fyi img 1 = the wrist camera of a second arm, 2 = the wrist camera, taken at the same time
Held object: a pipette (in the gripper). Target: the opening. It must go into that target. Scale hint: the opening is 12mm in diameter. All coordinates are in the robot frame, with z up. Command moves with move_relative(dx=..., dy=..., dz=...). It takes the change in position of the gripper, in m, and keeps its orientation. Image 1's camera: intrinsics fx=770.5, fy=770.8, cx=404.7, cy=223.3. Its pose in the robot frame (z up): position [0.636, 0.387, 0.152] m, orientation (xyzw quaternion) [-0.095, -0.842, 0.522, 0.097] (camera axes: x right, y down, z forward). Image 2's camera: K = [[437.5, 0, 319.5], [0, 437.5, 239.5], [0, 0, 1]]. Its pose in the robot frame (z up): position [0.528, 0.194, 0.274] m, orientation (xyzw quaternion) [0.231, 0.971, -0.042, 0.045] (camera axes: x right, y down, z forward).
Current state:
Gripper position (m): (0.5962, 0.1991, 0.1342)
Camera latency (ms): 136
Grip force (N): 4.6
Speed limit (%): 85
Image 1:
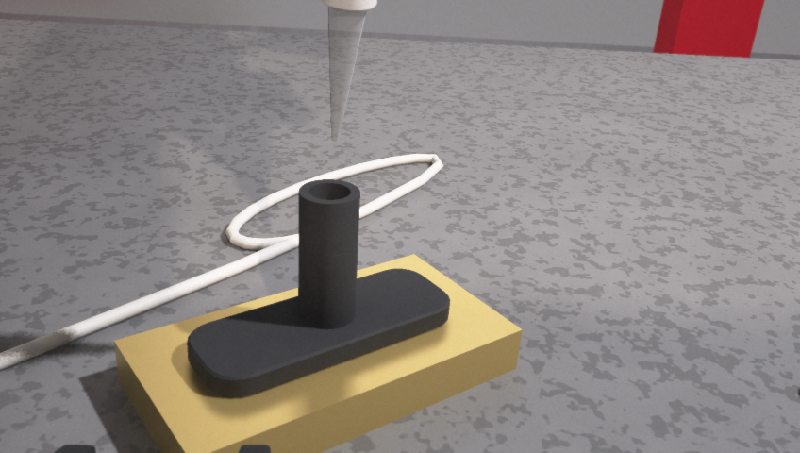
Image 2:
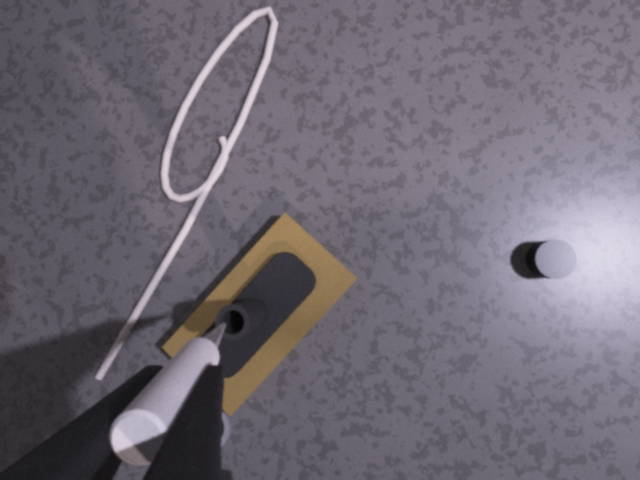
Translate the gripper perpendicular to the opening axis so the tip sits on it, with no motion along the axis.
move_relative(dx=0.0012, dy=0.0004, dz=0.0000)
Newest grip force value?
4.6 N
